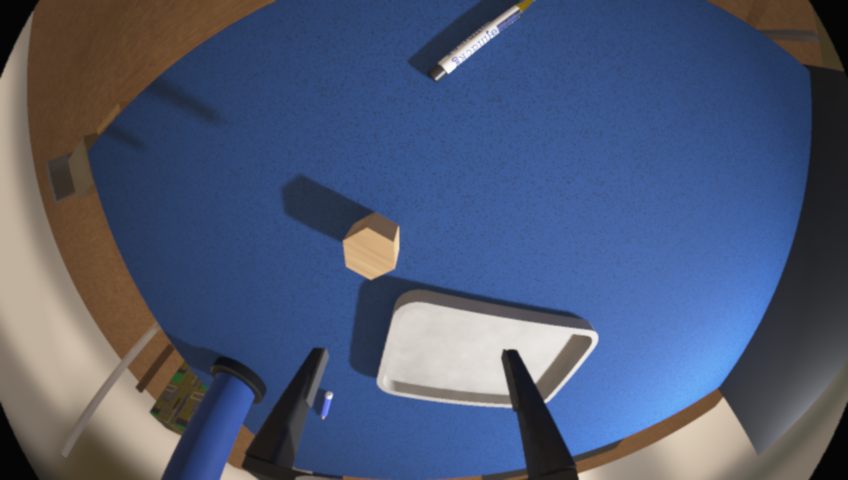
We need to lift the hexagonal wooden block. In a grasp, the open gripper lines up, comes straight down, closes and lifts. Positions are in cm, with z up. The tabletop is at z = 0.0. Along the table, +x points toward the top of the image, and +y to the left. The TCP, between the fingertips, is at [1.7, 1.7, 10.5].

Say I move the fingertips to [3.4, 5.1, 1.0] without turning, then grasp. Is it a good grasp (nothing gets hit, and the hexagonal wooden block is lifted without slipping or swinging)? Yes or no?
Yes

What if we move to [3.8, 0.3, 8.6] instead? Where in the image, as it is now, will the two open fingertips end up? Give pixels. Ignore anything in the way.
[354, 301] and [526, 298]

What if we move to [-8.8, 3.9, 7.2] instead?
[340, 402] and [445, 407]

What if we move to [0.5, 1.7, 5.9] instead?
[350, 314] and [484, 314]

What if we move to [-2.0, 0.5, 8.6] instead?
[365, 370] and [503, 369]

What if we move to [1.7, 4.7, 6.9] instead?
[300, 306] and [440, 310]

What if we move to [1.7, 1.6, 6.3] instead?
[347, 304] and [489, 303]

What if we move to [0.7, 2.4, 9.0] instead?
[326, 343] and [481, 346]
